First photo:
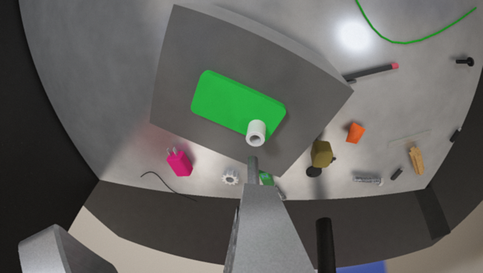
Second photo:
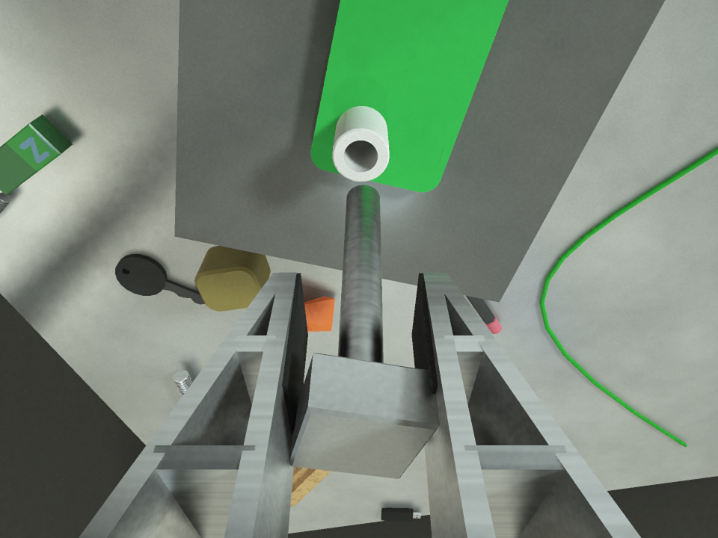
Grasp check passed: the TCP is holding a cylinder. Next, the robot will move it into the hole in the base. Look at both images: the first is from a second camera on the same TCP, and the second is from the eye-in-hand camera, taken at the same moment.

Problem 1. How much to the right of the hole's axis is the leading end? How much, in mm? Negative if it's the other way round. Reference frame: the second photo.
+0.8
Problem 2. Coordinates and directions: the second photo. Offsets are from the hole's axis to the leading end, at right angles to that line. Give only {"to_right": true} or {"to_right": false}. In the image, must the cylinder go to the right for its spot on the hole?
{"to_right": false}
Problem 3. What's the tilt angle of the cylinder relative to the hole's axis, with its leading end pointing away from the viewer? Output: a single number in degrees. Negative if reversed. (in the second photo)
-8.2
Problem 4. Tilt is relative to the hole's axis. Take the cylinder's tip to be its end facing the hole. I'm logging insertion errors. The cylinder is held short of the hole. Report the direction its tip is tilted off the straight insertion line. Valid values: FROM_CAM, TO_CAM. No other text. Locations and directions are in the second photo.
TO_CAM
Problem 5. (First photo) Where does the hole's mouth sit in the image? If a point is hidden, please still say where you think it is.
(255, 139)
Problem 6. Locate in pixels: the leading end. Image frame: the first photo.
(252, 159)
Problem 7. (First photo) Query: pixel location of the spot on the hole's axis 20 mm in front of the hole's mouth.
(252, 158)
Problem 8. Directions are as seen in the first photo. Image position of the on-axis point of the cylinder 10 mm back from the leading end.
(253, 171)
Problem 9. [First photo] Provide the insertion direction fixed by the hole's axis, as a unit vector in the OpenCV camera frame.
[0.15, -0.62, 0.77]
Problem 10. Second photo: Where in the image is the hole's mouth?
(360, 156)
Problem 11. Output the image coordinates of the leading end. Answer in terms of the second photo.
(363, 198)
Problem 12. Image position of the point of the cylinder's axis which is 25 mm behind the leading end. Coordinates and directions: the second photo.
(361, 285)
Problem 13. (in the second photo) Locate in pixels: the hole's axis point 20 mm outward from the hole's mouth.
(359, 196)
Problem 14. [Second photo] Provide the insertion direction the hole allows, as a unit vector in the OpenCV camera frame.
[0.01, -0.60, 0.80]
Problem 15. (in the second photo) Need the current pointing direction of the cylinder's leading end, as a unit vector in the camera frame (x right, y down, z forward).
[0.01, -0.71, 0.70]
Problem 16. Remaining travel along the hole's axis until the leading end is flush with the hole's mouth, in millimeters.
21.1 mm
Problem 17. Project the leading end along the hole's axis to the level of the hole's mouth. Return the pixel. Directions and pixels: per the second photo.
(364, 156)
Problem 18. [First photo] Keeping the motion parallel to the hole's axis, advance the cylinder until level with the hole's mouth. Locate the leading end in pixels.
(255, 138)
